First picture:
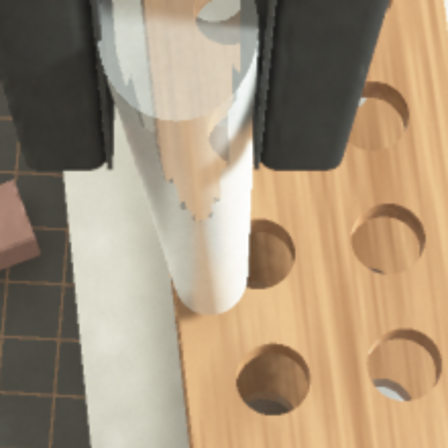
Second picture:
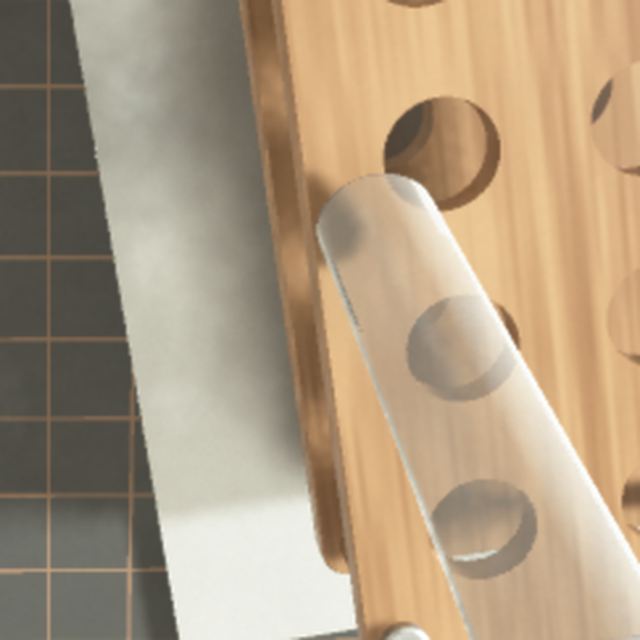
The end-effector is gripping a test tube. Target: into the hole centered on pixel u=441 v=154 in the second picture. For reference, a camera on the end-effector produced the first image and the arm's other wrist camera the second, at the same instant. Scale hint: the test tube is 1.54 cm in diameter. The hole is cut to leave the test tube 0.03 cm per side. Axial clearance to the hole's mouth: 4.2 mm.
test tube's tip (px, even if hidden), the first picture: (210, 277)
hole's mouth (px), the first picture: (258, 253)
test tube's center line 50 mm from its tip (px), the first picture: (201, 209)
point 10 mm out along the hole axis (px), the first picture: (261, 228)
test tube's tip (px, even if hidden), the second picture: (374, 220)
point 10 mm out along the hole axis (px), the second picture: (468, 170)
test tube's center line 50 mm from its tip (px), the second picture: (502, 493)
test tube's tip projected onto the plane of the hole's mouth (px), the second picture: (365, 212)
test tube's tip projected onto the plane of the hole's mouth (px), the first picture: (210, 287)
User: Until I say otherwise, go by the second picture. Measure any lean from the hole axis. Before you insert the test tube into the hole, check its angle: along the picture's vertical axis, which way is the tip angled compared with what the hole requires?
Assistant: Up
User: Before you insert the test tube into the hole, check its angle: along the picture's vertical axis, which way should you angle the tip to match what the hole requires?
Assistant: Down
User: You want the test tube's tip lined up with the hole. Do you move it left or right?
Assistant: right
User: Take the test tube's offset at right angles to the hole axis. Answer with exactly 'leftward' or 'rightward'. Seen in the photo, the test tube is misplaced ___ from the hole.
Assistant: leftward
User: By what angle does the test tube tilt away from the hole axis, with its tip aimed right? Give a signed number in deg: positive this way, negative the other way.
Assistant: 0.8
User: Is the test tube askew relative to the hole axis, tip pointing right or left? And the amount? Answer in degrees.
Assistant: right, 0.8°
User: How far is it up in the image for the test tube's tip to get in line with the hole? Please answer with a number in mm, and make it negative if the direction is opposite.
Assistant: 8.0
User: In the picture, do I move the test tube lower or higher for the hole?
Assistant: Move it higher in the picture.
